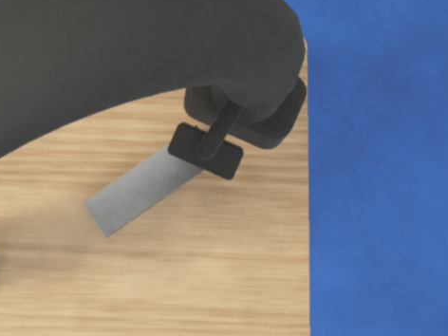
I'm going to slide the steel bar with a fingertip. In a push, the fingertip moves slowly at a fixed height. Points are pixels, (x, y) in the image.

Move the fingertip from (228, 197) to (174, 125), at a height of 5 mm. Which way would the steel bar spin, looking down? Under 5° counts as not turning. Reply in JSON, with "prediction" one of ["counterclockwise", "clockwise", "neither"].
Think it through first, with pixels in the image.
In the image, it goes mostly up.
The center of mass is at (151, 181).
The push's line passes right of the center of mass.
Pushing up, right of the center of mass, turns it counterclockwise.
Answer: {"prediction": "counterclockwise"}
